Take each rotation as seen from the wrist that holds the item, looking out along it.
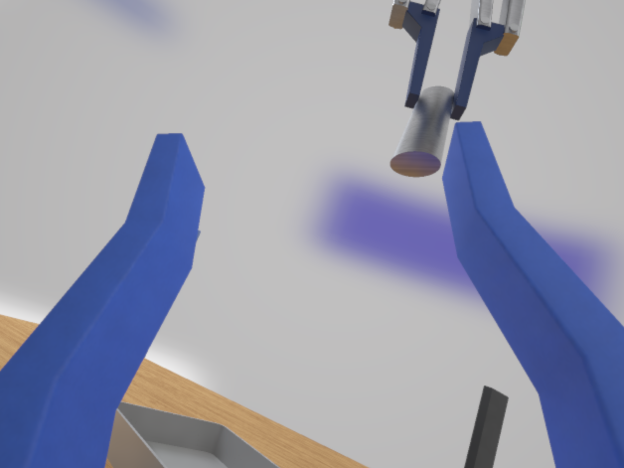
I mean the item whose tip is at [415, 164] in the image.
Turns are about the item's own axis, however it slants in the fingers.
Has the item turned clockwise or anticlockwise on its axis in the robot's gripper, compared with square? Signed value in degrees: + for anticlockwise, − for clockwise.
-18
